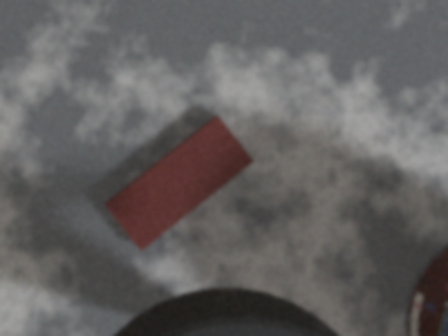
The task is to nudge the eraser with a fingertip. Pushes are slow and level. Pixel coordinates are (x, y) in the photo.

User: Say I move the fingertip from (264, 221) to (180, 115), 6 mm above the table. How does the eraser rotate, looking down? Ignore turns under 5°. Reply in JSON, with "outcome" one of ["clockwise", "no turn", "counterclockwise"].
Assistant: {"outcome": "counterclockwise"}
